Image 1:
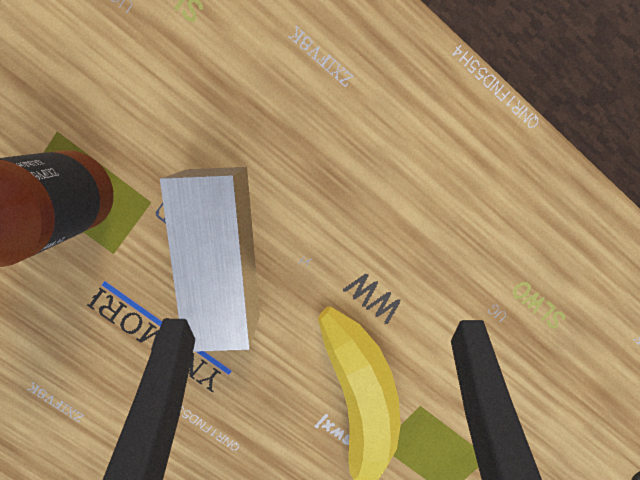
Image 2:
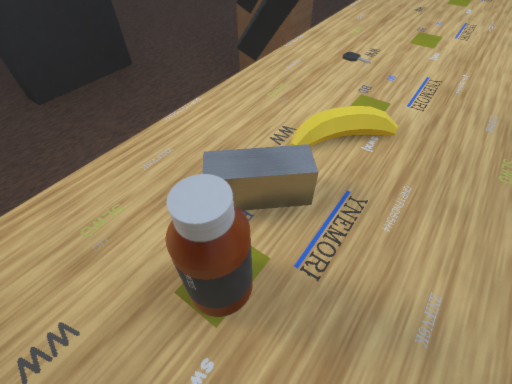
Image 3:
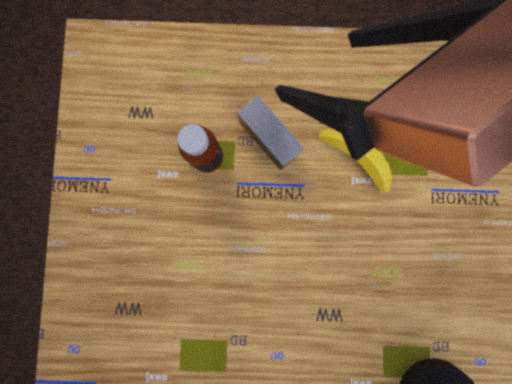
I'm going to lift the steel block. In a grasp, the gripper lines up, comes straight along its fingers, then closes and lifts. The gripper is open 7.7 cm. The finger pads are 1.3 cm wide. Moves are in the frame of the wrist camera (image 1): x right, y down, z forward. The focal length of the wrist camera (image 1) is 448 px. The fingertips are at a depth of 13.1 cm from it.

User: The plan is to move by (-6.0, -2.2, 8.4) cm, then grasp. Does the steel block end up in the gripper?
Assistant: Yes

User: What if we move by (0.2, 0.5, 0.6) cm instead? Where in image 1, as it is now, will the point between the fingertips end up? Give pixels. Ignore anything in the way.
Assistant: (329, 344)

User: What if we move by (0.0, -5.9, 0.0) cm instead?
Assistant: (322, 129)

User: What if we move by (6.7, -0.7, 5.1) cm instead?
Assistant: (486, 288)
